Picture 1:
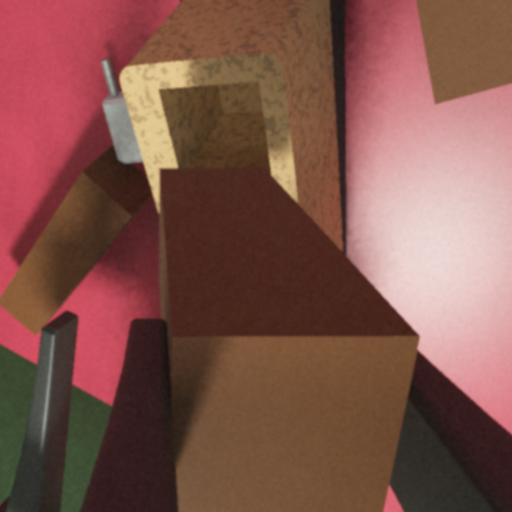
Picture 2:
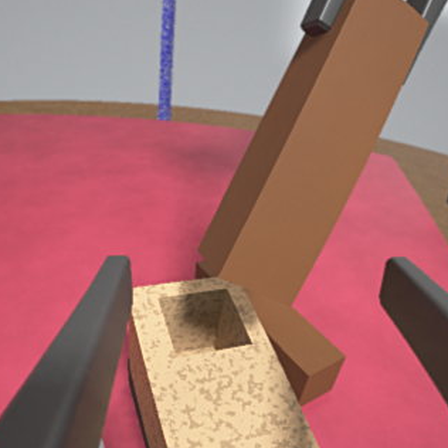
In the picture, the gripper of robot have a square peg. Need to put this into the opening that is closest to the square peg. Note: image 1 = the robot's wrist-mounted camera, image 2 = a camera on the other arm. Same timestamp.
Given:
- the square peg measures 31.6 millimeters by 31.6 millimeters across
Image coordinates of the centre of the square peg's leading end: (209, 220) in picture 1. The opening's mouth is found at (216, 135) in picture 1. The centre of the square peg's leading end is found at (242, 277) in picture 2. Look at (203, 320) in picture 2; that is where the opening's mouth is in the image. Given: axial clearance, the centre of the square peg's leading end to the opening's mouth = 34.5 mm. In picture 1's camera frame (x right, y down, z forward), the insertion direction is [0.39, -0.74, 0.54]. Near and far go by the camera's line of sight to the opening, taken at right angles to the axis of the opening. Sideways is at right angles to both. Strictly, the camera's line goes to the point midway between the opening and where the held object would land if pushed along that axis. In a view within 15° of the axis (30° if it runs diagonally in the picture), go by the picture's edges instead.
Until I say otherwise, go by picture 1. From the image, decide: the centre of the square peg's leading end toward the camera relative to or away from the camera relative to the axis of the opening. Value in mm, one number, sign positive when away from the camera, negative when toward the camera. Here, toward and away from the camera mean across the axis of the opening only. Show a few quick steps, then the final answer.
Picture 1: leading end at (209, 220), opening at (216, 135)
Picture 2: leading end at (242, 277), opening at (203, 320)
Let g be the gap along the axis, d the offset away from picture 1's camera, and s the offset to the right in picture 1
s ≈ 12.0 mm
In picture 1 it looks 21.7 mm out along the axis: 0.59 g + 0.81 d - 0.04 s = 21.7
In picture 2 it looks 19.1 mm out along the axis: 0.65 g - 0.74 d - 0.15 s = 19.1
Solving: g = 34.6 mm, d = 2.2 mm
Answer: 2.2

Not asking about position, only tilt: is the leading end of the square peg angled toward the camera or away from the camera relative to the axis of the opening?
away

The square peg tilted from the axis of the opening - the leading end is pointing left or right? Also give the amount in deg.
left, 10°

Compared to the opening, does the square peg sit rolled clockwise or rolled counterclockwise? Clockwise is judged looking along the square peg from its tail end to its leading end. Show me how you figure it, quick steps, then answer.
Across its leading end, its midline runs from (159, 220) to (260, 219)
Matched to the opening, that would run from (160, 229) to (260, 210)
So it's rolled about 11° clockwise
Answer: clockwise

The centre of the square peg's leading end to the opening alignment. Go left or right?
left

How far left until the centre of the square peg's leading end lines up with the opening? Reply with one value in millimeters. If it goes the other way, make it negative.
12.0

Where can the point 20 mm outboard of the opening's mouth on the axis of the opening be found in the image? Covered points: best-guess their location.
(195, 168)

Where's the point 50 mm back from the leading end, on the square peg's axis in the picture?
(227, 270)

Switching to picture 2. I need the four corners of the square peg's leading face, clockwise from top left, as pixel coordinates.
(197, 249), (260, 276), (291, 307), (218, 277)

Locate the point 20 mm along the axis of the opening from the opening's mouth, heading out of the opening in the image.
(209, 289)

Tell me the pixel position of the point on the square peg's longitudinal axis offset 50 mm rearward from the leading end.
(301, 160)

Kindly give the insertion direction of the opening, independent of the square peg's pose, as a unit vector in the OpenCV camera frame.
[-0.10, 0.69, 0.72]

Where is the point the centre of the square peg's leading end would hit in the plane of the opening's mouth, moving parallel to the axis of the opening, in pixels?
(227, 332)

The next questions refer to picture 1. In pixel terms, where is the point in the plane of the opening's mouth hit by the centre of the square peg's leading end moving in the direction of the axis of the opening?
(243, 158)
